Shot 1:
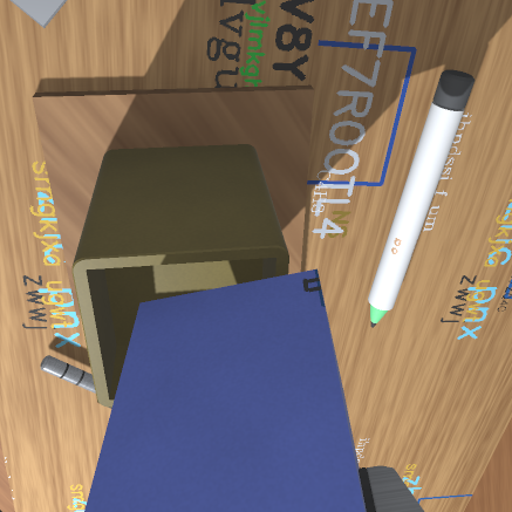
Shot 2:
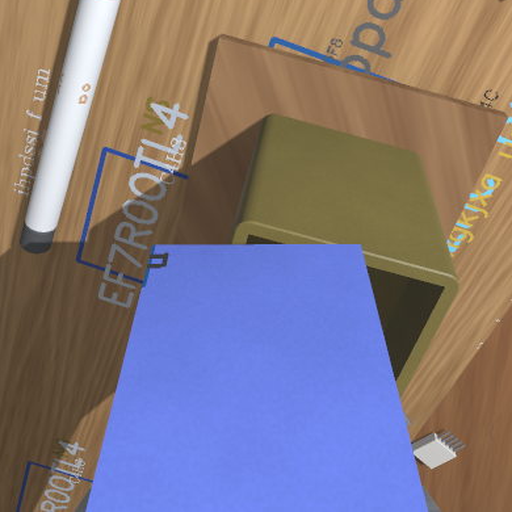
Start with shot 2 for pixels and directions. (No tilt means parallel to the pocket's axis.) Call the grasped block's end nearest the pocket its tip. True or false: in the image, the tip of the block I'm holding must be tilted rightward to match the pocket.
True
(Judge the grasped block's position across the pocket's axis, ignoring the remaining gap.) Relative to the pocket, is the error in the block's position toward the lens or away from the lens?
Toward the lens
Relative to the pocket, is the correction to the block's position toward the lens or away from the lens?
Away from the lens
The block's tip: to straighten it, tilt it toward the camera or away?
Away, by 1.7°.
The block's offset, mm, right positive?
-14.6 mm
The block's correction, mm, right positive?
14.6 mm
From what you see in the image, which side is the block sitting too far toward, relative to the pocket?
The left
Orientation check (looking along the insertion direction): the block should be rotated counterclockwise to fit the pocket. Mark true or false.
False
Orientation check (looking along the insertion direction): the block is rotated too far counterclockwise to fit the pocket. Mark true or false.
True
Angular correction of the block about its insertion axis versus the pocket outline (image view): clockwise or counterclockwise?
clockwise
